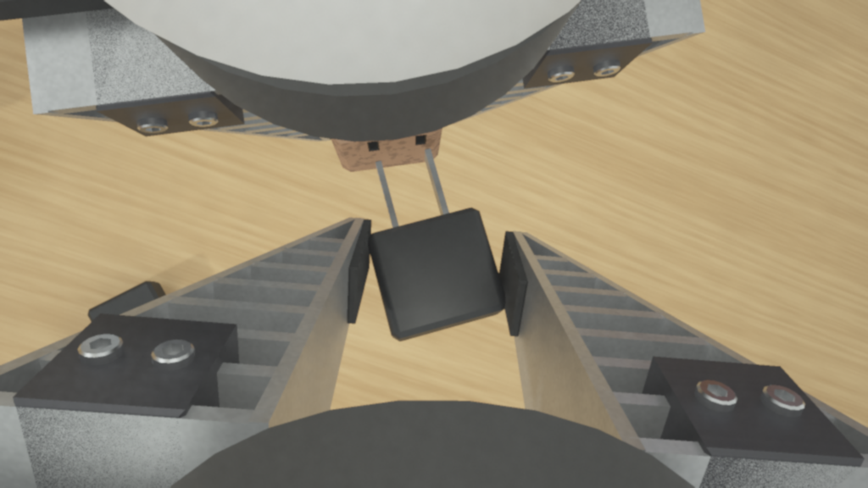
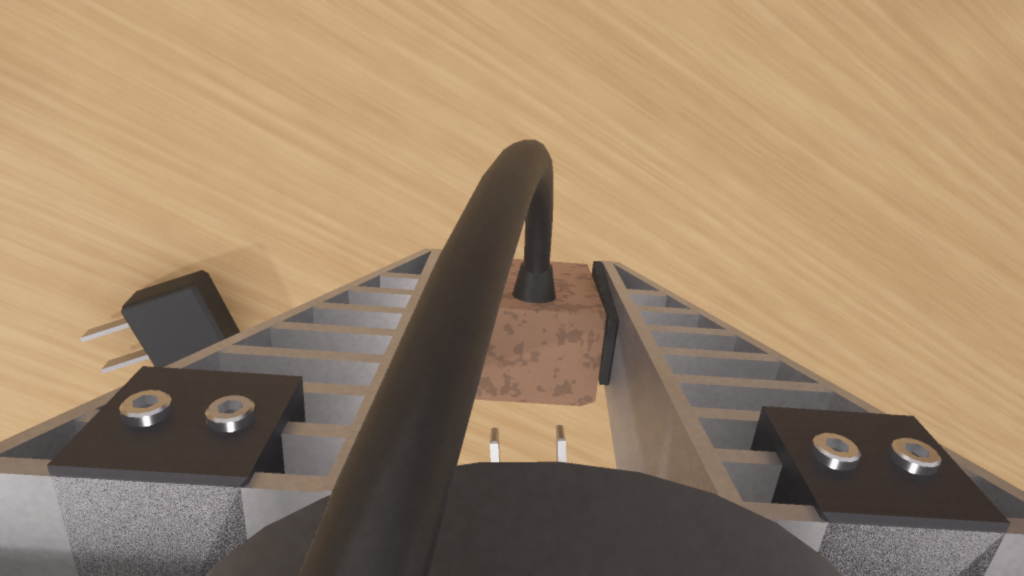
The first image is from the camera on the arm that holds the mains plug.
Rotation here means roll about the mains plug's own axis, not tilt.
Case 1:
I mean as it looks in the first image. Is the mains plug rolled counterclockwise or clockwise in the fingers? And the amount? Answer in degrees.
1.1° counterclockwise

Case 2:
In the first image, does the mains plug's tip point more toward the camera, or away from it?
Away
